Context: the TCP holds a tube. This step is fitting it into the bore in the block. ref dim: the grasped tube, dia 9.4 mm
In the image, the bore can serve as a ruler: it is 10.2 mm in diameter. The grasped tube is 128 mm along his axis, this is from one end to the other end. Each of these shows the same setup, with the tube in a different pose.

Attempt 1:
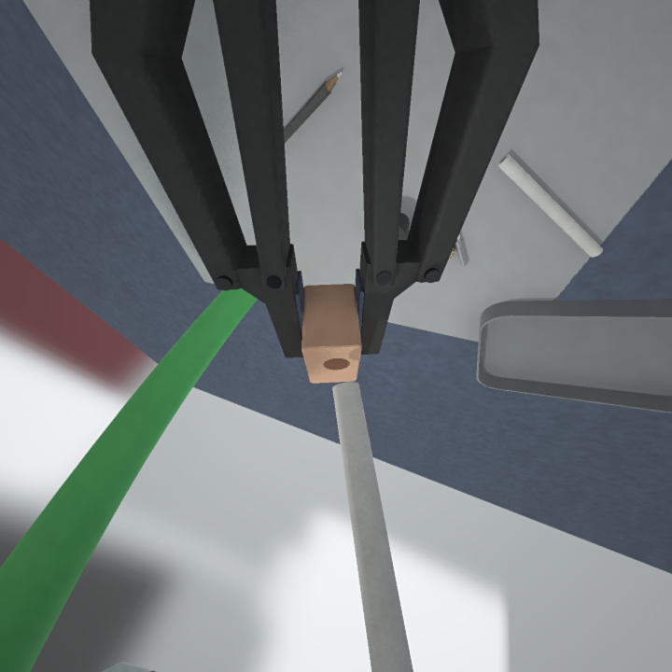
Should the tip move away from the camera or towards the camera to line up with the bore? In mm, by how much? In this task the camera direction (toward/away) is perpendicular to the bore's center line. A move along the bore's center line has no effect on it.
Away, 1.5 mm
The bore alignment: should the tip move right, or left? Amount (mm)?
Left, 2.8 mm
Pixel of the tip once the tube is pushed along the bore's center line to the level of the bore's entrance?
(344, 362)
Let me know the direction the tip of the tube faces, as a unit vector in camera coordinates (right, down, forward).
[-0.14, -0.87, 0.47]

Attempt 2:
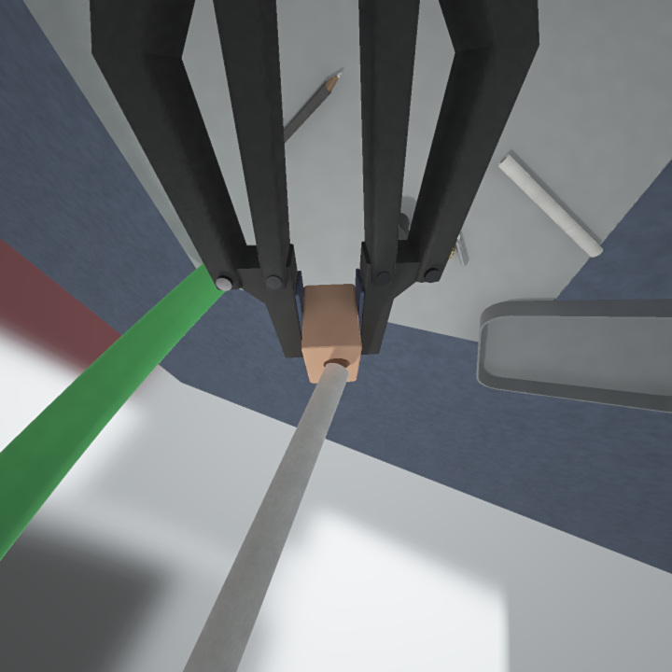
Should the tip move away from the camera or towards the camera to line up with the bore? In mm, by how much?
0.0 mm
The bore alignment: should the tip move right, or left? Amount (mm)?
0.0 mm
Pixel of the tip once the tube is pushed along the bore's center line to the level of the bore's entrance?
(336, 364)
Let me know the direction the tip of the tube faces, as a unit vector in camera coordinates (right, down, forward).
[0.34, -0.70, 0.63]

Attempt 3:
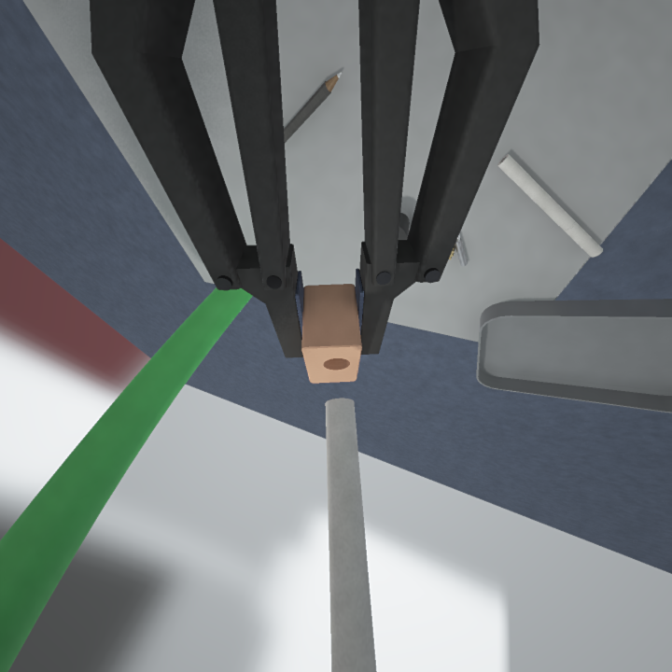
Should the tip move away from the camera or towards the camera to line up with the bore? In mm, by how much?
Away, 4.6 mm
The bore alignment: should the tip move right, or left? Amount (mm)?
Left, 0.4 mm
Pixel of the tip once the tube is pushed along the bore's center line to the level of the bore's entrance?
(337, 358)
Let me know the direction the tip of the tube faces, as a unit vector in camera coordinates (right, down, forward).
[-0.05, -0.85, 0.53]

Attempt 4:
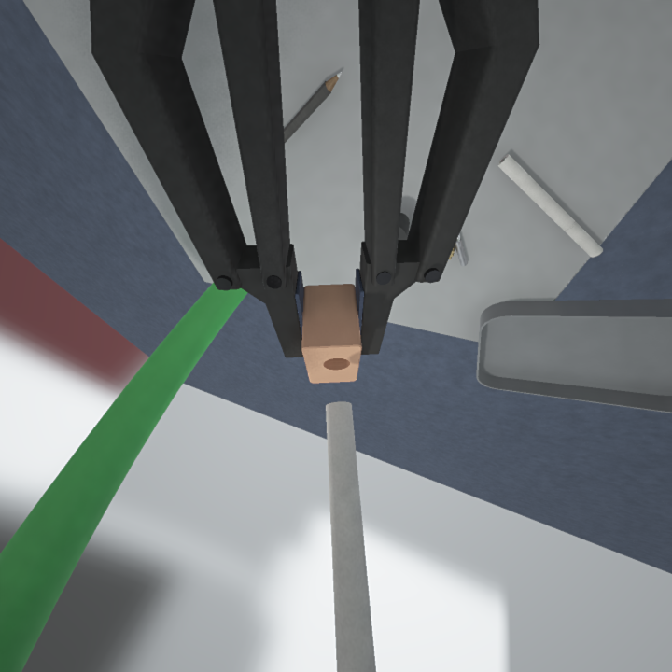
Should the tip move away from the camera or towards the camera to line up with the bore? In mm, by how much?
Towards, 4.5 mm
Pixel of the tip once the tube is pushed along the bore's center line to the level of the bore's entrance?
(336, 369)
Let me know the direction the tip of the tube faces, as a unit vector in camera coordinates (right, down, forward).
[-0.06, -0.87, 0.50]

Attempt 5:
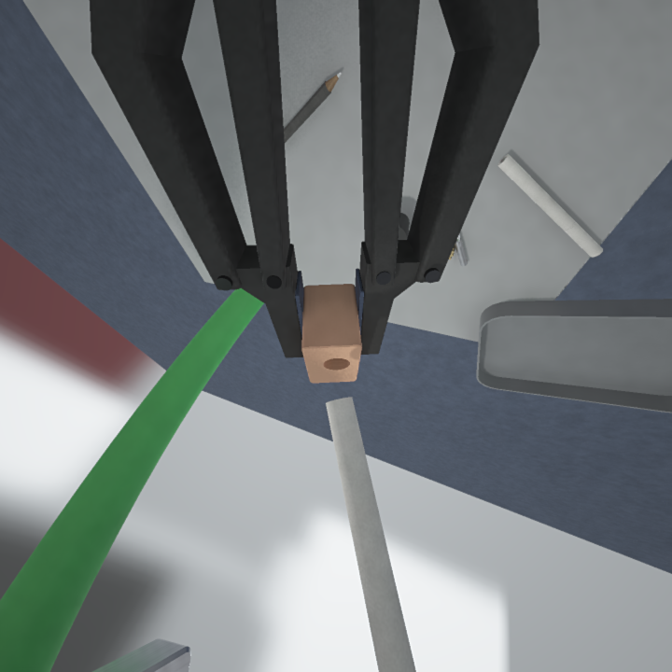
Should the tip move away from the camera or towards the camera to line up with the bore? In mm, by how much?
0.0 mm
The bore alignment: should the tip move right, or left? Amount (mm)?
Left, 0.2 mm
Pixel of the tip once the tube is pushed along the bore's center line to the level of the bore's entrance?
(337, 364)
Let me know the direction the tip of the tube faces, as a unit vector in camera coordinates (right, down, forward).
[-0.21, -0.92, 0.34]

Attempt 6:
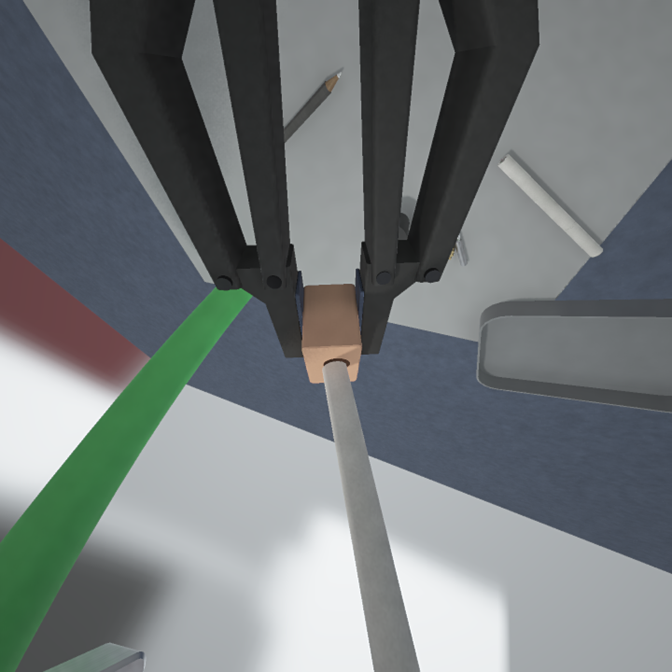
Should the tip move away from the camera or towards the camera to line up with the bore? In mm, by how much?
Towards, 1.2 mm
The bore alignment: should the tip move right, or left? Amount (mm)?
Right, 1.0 mm
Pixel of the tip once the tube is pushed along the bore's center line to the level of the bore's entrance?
(334, 365)
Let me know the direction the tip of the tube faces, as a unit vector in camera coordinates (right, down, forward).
[-0.18, -0.78, 0.60]

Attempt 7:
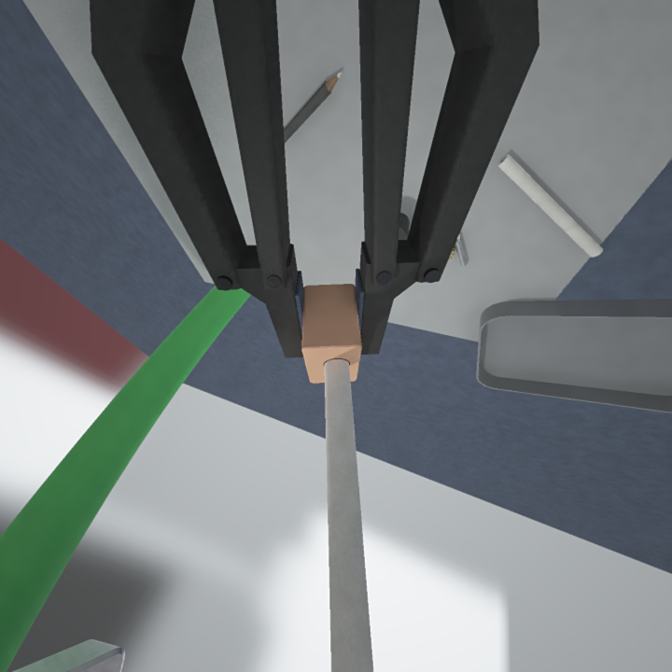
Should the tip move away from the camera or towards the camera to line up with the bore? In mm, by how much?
0.0 mm
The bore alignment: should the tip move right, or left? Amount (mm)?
0.0 mm
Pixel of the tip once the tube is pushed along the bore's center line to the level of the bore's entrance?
(336, 364)
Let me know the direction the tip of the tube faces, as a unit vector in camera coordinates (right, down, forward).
[-0.05, -0.85, 0.53]

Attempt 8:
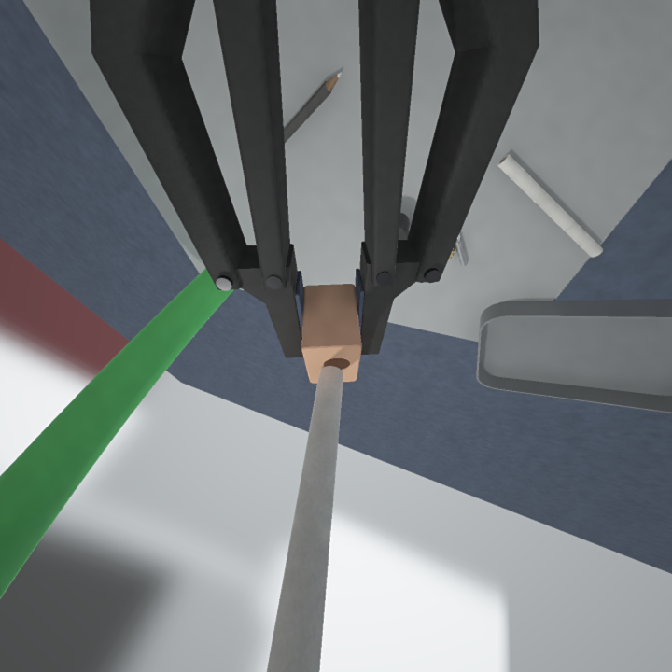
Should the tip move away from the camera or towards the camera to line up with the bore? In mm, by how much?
Towards, 4.0 mm
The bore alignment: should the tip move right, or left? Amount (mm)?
Right, 2.2 mm
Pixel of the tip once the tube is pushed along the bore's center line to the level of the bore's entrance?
(331, 369)
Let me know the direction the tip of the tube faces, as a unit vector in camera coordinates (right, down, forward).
[0.08, -0.65, 0.75]
